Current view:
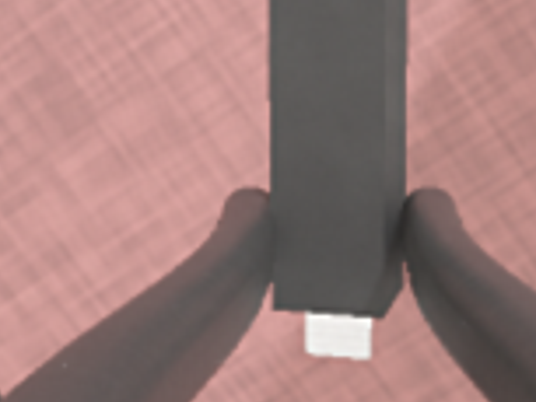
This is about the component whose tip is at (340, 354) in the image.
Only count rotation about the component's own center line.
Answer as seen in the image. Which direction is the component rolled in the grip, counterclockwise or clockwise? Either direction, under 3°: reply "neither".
Clockwise
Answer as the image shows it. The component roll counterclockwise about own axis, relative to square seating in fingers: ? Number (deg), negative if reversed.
-14
